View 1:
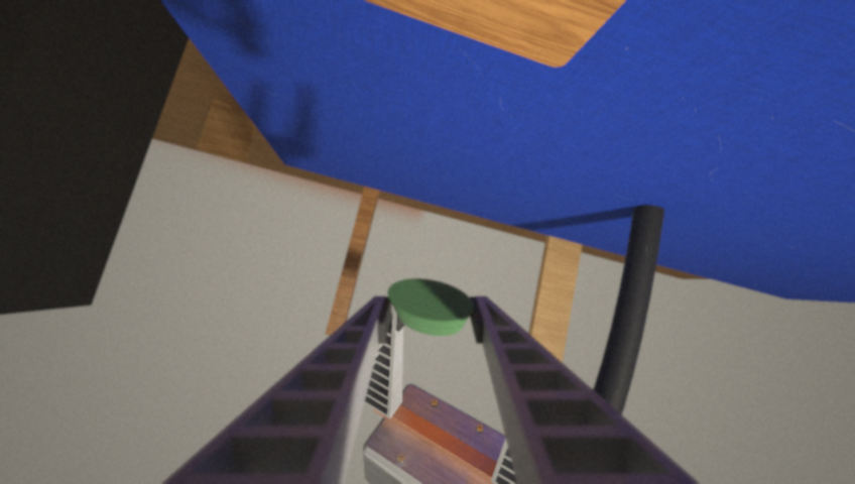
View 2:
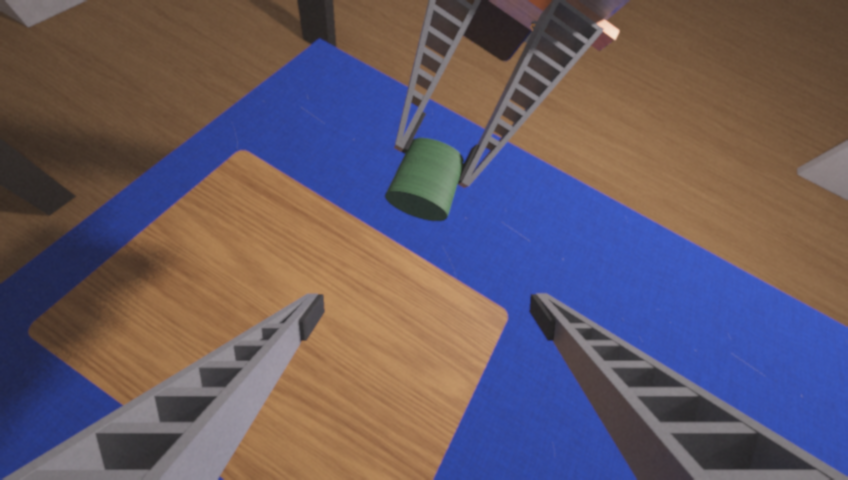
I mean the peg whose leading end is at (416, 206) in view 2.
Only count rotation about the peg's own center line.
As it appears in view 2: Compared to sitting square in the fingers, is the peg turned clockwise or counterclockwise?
counterclockwise
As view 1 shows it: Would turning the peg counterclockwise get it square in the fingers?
yes
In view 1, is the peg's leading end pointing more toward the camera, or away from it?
away
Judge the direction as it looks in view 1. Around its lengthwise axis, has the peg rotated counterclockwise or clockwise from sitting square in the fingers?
clockwise
